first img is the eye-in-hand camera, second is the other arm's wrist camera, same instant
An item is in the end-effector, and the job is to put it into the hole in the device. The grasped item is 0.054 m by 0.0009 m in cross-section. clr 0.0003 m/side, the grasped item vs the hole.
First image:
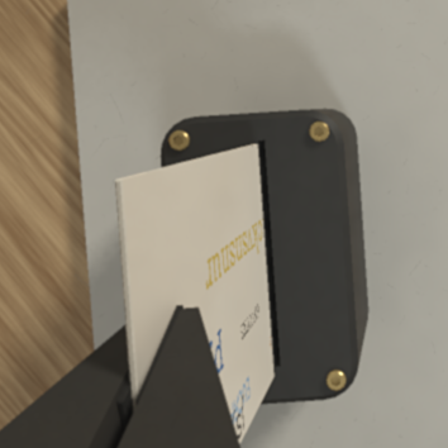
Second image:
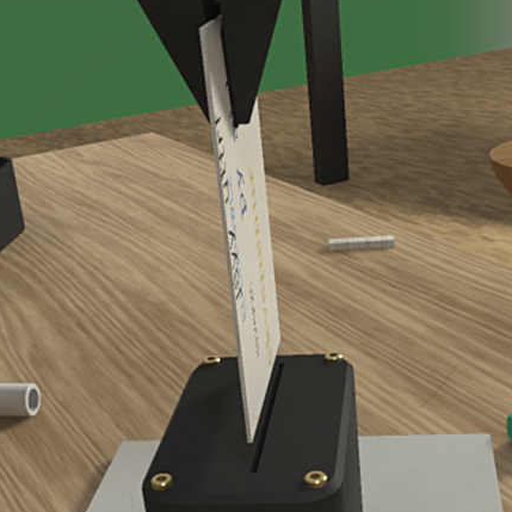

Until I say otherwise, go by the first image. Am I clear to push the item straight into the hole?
Yes. It's lined up and straight, so slide it straight in.
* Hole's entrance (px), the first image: (269, 253)
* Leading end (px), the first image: (263, 261)
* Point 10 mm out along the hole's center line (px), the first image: (261, 262)
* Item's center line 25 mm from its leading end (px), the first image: (240, 285)
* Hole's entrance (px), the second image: (268, 412)
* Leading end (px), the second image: (265, 385)
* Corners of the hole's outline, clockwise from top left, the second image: (278, 364), (284, 364), (257, 470), (250, 470)
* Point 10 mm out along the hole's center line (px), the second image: (265, 375)
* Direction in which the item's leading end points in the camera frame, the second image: [0.08, 0.92, 0.39]
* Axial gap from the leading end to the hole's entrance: 7 mm
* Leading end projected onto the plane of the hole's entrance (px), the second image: (268, 412)
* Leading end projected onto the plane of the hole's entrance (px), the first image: (269, 255)
